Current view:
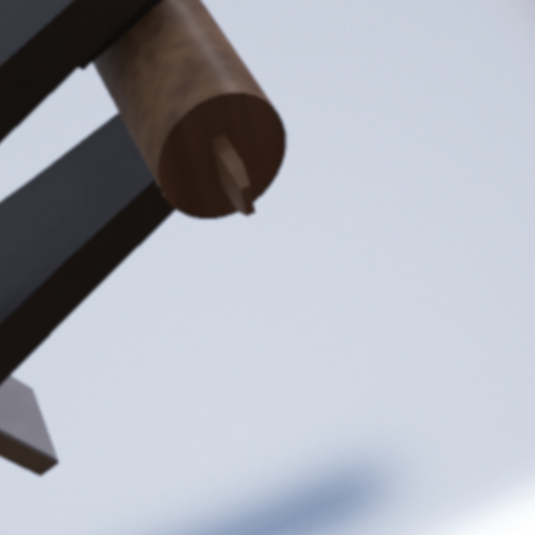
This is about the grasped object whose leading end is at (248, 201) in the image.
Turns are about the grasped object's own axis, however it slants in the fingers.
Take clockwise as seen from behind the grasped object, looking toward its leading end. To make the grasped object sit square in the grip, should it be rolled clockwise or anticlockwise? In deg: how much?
Clockwise, 19.5°

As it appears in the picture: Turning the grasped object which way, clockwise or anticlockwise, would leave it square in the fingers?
Anticlockwise

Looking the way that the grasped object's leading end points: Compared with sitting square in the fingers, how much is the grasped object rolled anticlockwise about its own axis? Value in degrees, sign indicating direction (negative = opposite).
19.5

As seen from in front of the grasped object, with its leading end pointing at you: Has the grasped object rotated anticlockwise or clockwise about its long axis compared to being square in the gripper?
Clockwise
